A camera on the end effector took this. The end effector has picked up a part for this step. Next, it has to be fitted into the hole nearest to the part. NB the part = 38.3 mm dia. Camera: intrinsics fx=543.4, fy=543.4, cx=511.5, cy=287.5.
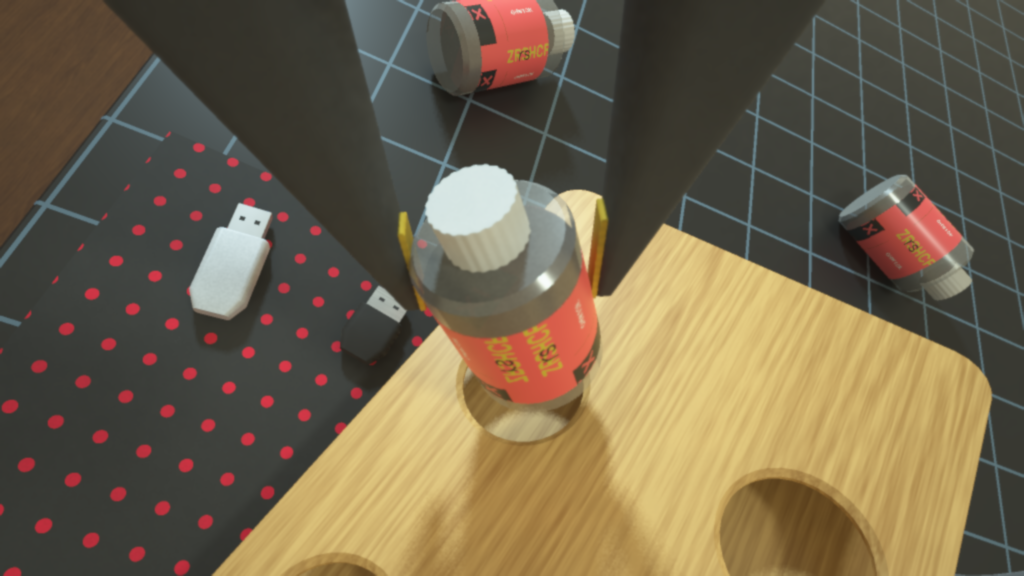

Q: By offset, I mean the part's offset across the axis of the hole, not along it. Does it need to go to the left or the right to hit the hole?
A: left

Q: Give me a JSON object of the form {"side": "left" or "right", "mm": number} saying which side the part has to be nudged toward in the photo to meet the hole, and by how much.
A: {"side": "left", "mm": 5.0}

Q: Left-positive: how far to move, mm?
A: 5.0 mm

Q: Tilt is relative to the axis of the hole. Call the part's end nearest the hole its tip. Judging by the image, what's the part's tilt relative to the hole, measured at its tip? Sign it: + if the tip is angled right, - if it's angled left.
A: 12°

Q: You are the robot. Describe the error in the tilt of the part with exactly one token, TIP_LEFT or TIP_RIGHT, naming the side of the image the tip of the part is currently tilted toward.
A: TIP_RIGHT

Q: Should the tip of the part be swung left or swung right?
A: It should be swung left.
